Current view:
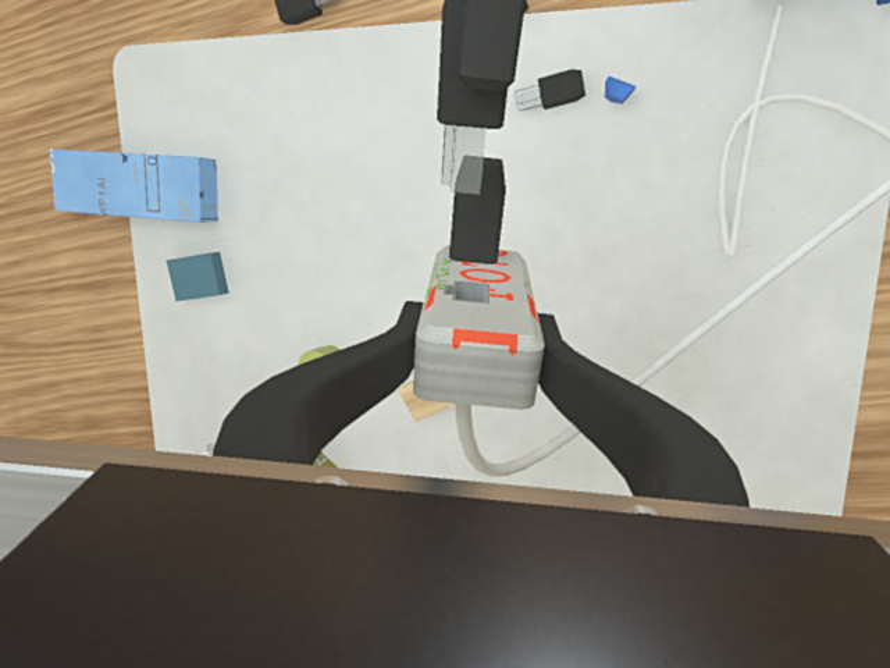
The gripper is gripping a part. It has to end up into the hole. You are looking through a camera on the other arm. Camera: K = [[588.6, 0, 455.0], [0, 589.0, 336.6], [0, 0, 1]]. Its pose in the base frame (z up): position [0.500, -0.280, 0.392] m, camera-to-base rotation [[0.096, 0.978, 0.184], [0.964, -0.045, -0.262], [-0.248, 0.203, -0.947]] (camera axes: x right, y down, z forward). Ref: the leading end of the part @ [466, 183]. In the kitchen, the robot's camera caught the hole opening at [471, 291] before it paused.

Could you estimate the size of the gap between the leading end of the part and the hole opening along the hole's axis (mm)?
25
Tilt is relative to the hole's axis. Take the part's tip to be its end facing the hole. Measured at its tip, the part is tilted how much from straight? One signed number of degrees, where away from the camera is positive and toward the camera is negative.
+12°
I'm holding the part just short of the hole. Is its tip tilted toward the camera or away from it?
Away from the camera.
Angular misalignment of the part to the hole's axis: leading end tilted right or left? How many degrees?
0°
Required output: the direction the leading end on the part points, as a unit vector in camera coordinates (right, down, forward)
[-0.07, 0.80, 0.60]
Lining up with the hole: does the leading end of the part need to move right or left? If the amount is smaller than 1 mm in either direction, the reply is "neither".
right
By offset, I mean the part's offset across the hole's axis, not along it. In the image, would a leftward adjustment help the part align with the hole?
No
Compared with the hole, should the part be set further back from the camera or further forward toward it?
Further forward
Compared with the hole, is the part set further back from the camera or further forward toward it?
Further back
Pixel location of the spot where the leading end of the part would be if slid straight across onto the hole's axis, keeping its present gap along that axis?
[482, 187]
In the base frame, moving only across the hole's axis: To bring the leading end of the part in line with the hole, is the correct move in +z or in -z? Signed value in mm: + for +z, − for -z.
2
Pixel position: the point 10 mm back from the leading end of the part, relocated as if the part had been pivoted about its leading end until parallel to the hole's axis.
[470, 137]
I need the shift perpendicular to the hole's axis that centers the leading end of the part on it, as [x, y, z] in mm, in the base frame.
[1.4, 4.0, 1.9]
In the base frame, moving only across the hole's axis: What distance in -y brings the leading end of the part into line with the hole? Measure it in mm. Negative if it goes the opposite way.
-4
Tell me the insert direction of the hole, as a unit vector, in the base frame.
[0.95, -0.23, -0.19]
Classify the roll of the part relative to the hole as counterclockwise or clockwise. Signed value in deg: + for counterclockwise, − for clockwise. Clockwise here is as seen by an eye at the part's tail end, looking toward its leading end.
-1
